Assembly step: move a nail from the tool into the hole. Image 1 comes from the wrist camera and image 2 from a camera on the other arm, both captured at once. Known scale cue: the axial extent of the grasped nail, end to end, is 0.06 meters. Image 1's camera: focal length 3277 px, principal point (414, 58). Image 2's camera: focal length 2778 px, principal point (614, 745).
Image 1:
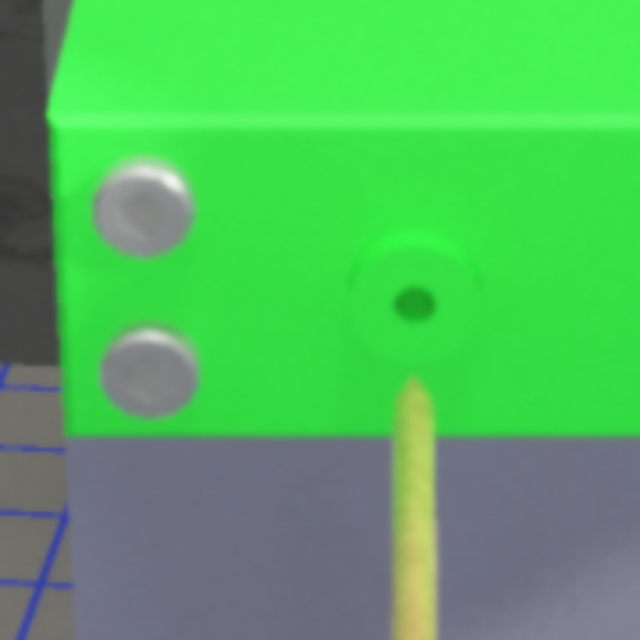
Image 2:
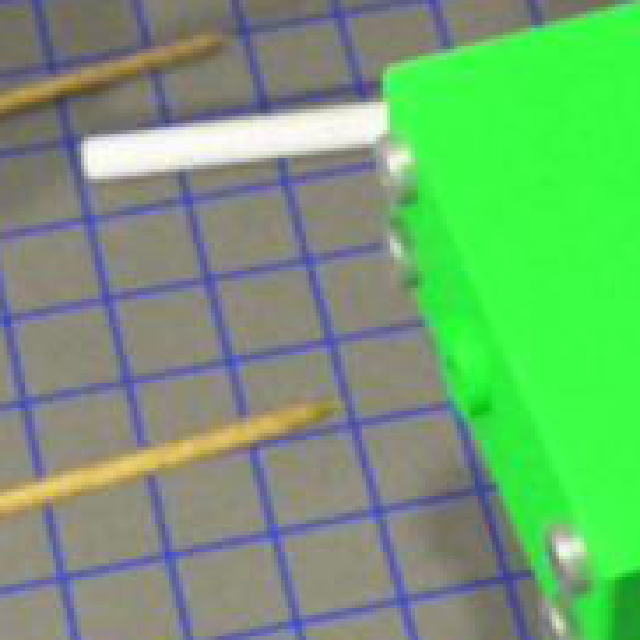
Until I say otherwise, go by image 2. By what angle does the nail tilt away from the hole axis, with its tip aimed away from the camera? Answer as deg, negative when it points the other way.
0
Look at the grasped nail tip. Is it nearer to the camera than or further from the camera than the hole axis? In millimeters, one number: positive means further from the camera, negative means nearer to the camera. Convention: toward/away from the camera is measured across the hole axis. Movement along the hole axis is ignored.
0.0
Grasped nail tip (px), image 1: (413, 378)
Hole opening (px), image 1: (414, 305)
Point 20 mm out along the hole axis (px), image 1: (414, 484)
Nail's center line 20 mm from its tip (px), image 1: (413, 572)
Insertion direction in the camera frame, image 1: [0.00, -0.41, 0.91]
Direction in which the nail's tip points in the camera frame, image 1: [0.00, -0.41, 0.91]
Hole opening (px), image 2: (452, 371)
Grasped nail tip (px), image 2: (346, 401)
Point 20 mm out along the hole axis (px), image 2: (209, 443)
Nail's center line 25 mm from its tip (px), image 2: (36, 492)
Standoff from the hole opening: 8.8 mm
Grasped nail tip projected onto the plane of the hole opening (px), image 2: (452, 370)
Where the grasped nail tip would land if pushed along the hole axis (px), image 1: (413, 303)
